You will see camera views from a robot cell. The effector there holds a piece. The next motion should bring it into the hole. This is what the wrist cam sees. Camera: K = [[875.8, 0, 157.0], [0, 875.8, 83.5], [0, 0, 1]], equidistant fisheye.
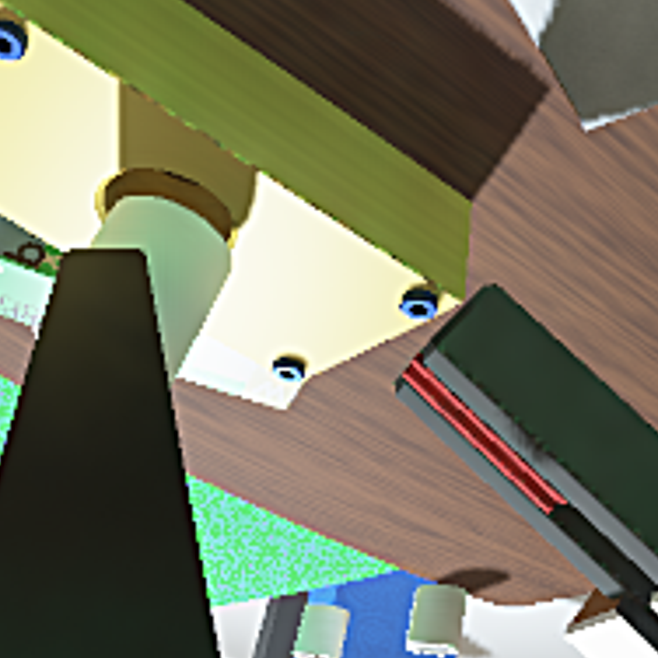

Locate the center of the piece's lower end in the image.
(171,242)
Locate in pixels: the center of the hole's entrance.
(164,219)
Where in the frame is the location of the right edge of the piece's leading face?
(230,272)
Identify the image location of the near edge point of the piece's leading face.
(183,207)
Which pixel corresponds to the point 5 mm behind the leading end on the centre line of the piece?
(157,264)
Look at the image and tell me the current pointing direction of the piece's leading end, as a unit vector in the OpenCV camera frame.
[0.44, -0.64, 0.64]
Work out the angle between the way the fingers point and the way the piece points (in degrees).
26.2 degrees
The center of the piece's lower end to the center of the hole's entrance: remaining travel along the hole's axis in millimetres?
4 mm
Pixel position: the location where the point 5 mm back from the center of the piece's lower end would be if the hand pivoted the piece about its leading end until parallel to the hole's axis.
(162,265)
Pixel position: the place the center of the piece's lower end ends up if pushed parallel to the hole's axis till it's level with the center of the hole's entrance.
(177,223)
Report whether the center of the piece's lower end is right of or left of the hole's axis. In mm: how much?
Right, 2 mm
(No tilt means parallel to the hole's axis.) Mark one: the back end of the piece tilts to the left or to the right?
left
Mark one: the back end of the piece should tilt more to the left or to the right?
right
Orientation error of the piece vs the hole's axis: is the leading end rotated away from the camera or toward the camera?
Toward
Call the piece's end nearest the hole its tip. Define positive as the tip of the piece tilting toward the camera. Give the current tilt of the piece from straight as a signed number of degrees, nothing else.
3.3
